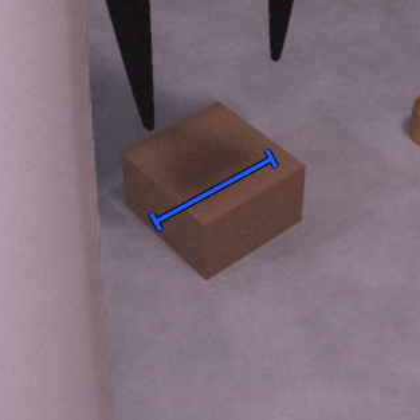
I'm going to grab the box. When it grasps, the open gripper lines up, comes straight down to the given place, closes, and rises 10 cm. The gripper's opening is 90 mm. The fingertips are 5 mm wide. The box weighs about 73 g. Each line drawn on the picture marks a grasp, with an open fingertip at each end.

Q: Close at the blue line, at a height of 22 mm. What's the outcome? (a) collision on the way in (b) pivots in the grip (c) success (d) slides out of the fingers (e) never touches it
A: c
